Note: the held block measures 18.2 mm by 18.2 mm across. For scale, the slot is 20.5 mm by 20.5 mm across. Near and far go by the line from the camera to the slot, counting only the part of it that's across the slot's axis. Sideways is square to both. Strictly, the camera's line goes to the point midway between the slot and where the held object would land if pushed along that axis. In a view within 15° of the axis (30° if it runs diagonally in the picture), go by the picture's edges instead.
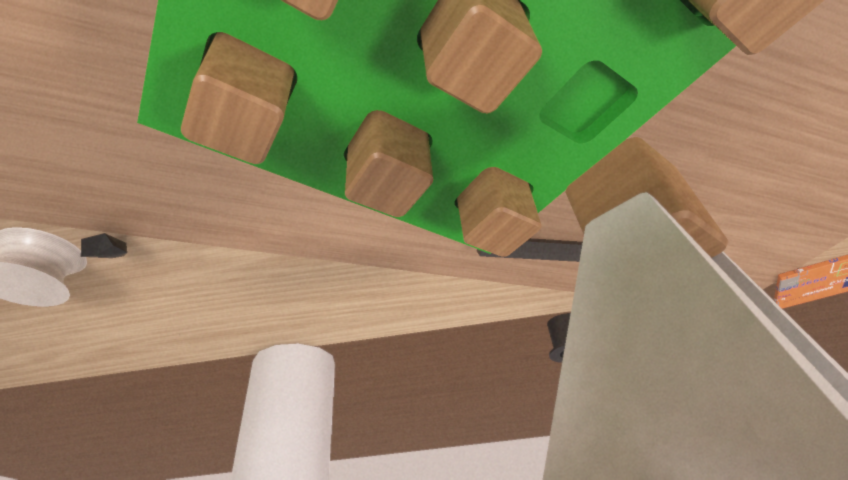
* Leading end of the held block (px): (619, 179)
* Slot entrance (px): (587, 105)
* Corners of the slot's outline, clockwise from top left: (592, 54), (643, 93), (583, 147), (533, 117)
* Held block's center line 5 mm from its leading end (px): (628, 195)
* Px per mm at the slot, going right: 4.1
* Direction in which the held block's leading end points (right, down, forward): [-0.08, -0.76, 0.65]
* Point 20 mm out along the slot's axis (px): (613, 153)
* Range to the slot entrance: 12.9 cm
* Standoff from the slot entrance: 31.8 mm
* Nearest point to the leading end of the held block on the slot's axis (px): (631, 188)
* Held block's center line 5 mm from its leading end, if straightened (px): (627, 195)
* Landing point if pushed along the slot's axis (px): (576, 96)
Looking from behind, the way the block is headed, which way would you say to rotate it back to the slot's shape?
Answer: Counterclockwise.
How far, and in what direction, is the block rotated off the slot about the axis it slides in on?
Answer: 4 degrees clockwise
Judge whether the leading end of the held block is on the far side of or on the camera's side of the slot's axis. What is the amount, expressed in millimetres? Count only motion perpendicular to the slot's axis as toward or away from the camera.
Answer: 4.7 mm to the camera's side
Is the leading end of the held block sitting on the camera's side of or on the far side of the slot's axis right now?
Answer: Camera's side
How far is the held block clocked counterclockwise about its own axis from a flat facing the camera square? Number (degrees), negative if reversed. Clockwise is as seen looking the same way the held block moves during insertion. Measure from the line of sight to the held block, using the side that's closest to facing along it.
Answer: 16
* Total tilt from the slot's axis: 2°
